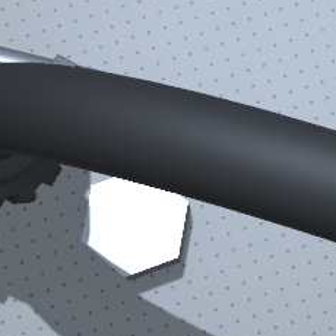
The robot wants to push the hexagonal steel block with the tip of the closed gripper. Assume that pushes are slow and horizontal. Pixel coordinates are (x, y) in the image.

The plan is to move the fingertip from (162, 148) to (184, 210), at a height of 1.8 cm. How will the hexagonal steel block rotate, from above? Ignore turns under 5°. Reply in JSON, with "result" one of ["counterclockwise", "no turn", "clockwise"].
{"result": "clockwise"}

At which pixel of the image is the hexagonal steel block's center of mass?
(137, 224)
